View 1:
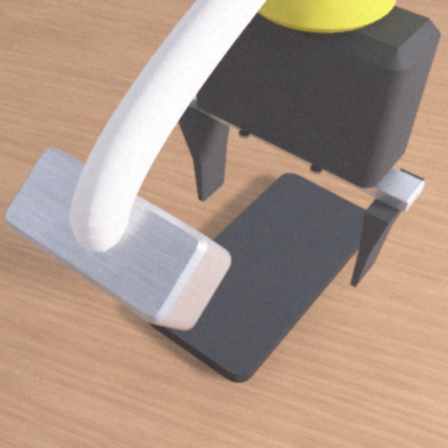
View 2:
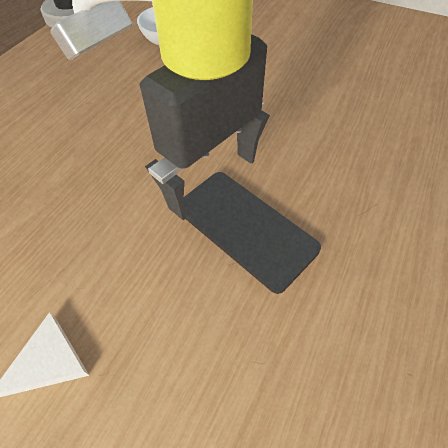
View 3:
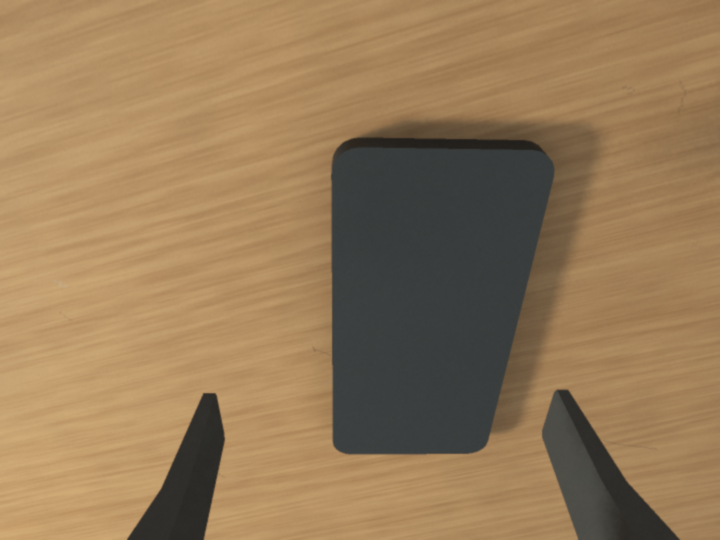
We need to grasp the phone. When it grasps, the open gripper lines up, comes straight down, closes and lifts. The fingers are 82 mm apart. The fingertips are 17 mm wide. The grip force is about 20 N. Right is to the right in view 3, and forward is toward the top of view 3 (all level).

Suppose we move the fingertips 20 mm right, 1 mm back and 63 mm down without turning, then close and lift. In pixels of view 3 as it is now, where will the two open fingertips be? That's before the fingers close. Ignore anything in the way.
(312, 273) and (544, 272)

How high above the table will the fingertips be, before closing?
4 mm

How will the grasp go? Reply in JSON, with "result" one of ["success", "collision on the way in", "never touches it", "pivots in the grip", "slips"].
{"result": "success"}

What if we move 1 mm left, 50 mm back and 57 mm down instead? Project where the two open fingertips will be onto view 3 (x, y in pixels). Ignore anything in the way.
(264, 387) and (473, 385)

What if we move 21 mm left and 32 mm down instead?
(170, 331) and (444, 329)
